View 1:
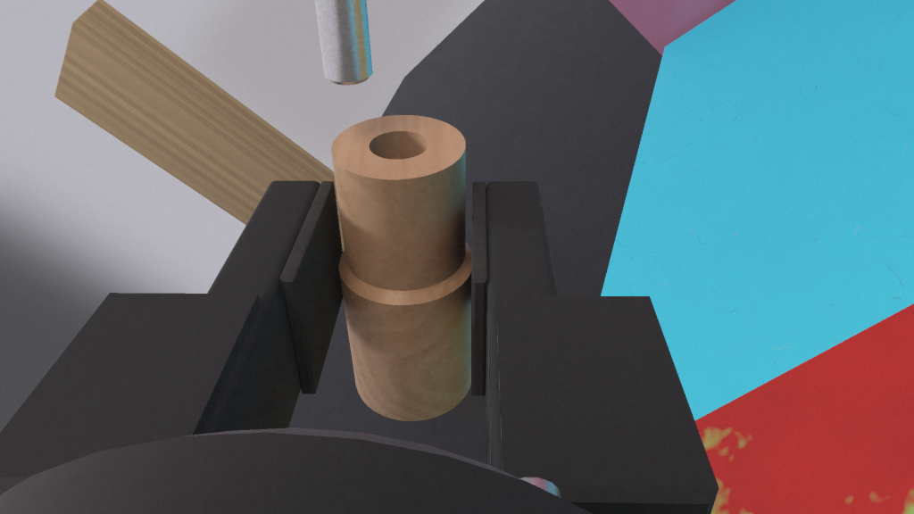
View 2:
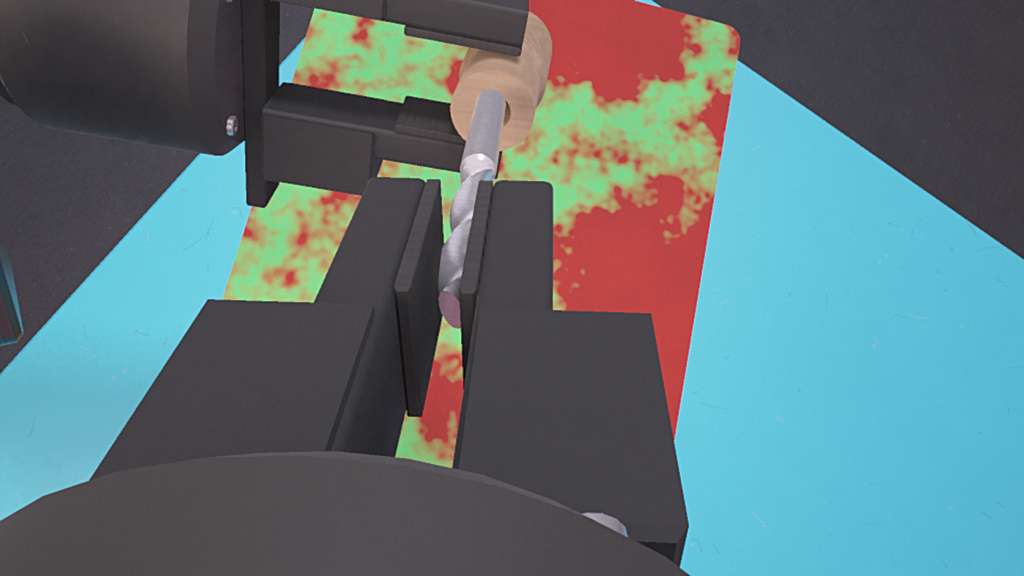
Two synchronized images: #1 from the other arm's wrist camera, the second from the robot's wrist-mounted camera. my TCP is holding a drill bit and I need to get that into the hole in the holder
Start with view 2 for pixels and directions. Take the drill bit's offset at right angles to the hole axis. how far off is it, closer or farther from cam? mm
closer, 6.7 mm
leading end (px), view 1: (349, 78)
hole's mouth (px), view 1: (398, 144)
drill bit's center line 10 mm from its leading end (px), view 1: (341, 9)
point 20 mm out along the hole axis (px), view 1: (390, 19)
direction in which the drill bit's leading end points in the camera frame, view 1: [0.01, 0.82, 0.57]
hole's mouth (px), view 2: (492, 112)
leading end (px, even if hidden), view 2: (491, 102)
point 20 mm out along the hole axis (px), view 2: (482, 144)
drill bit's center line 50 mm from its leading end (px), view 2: (471, 203)
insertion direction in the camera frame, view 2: [0.10, -0.57, 0.82]
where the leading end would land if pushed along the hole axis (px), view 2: (496, 86)
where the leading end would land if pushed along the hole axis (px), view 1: (356, 144)
